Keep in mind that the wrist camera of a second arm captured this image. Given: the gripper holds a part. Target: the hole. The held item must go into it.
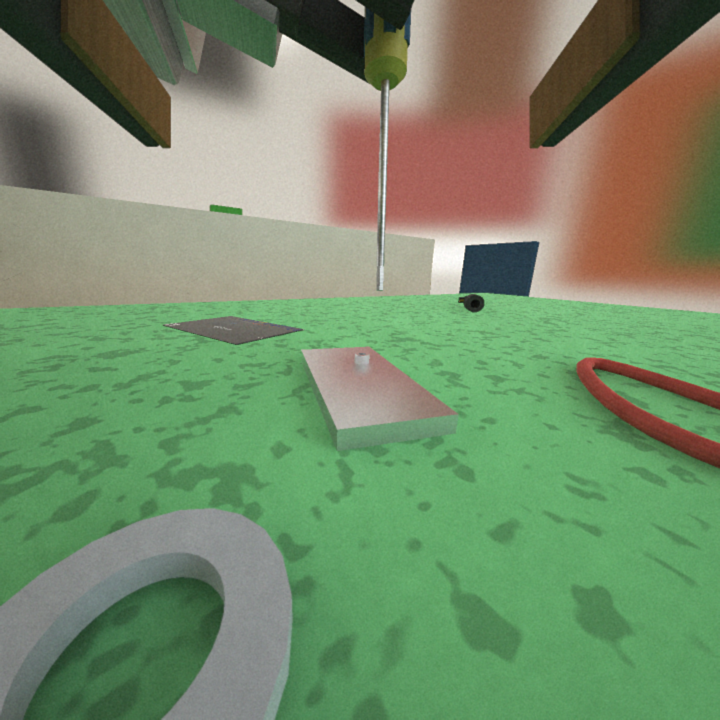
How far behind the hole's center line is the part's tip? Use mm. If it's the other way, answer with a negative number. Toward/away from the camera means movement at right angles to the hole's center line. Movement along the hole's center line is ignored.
2.4
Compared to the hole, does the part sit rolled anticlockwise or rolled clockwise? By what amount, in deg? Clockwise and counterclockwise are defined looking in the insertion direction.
Can't tell exactly from this view: somewhere between 13° clockwise and 48° anticlockwise. A closer look or another angle would help.
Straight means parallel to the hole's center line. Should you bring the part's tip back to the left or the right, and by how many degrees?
The left, 2°
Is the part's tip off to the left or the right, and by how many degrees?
The right, 2°
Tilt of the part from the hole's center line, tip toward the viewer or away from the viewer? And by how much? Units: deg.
toward, 5°
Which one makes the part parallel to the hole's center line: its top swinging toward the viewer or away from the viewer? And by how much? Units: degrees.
toward, 5°
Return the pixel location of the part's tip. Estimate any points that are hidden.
[379, 290]
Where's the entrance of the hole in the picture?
[362, 353]
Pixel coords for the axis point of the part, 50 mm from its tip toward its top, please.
[383, 162]
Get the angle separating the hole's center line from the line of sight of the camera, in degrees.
74°
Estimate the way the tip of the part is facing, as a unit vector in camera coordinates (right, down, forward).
[-0.01, 0.98, 0.18]
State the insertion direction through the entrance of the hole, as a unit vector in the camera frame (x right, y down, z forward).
[-0.03, 0.96, 0.27]
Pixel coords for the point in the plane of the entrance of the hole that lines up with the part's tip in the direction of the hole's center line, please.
[376, 353]
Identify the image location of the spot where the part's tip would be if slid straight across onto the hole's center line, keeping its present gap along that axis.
[364, 290]
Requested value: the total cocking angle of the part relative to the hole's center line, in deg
6°
